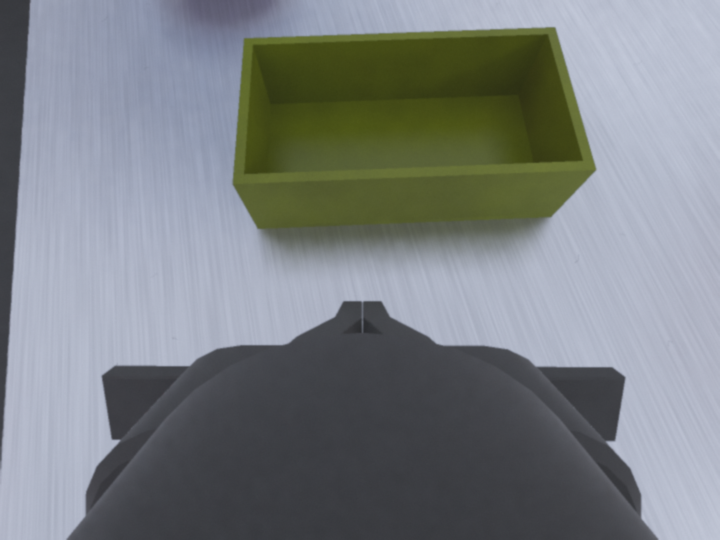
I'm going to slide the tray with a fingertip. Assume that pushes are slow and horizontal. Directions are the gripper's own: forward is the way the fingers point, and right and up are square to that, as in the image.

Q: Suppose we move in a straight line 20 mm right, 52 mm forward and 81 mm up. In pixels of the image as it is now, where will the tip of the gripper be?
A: [407, 114]

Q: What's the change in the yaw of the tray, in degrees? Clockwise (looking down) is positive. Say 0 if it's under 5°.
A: 0

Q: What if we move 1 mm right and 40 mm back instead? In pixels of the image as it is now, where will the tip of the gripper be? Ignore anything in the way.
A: [364, 370]

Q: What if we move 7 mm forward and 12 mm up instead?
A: [362, 285]

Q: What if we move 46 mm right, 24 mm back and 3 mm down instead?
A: [508, 356]

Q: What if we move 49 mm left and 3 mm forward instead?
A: [235, 317]

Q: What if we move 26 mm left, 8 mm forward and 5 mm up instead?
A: [296, 302]
